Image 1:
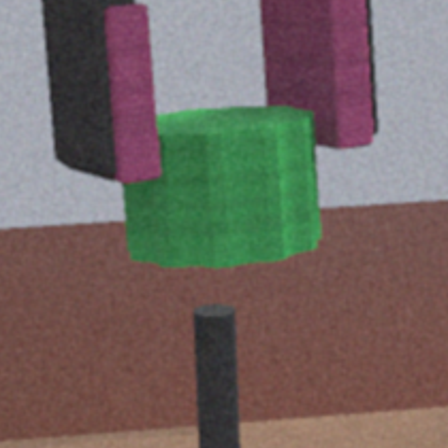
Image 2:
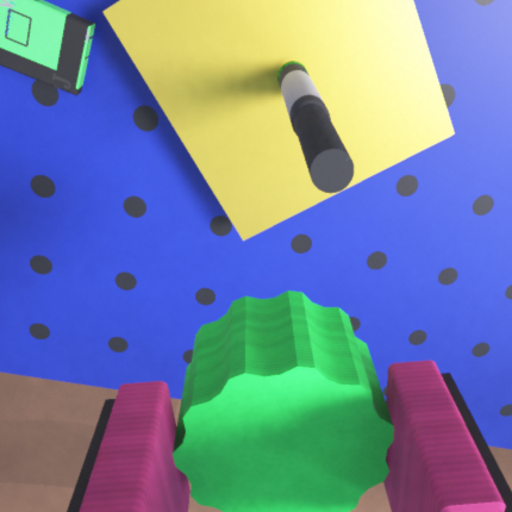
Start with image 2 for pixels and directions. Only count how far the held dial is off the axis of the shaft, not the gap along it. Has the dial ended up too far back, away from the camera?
Yes

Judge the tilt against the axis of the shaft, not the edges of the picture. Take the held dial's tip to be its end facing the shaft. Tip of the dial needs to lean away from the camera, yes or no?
No

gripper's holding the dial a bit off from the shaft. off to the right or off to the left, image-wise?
to the left

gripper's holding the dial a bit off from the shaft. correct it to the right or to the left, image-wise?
to the right

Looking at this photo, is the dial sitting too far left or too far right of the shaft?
It's sitting too far left.
